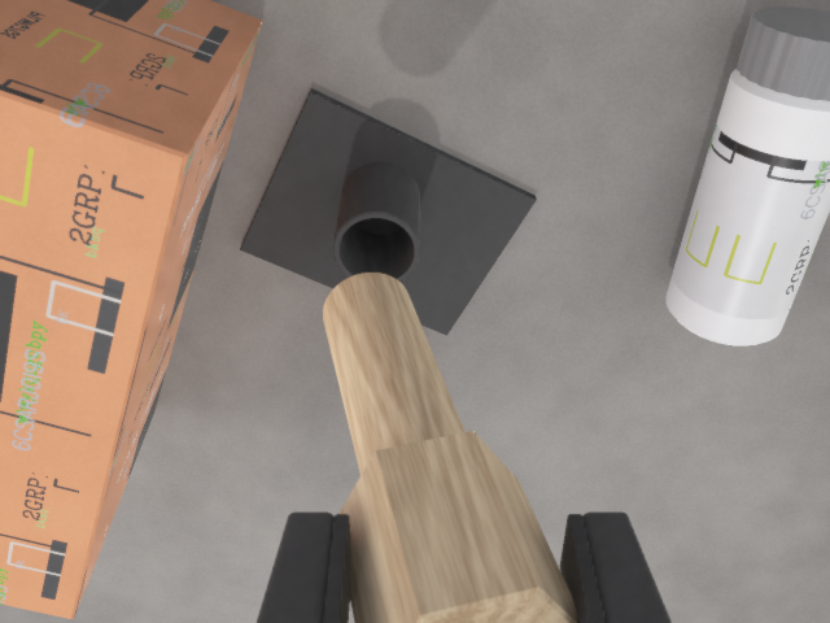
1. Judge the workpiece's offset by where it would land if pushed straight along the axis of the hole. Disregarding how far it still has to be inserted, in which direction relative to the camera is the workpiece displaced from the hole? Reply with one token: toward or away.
toward
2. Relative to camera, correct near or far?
Far
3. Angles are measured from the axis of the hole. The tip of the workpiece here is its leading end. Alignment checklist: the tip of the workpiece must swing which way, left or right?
right
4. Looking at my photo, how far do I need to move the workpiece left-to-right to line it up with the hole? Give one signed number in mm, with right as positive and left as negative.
+1.1 mm
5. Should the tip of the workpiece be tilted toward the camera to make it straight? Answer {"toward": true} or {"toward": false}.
{"toward": true}
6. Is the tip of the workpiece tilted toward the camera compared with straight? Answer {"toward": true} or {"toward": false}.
{"toward": false}
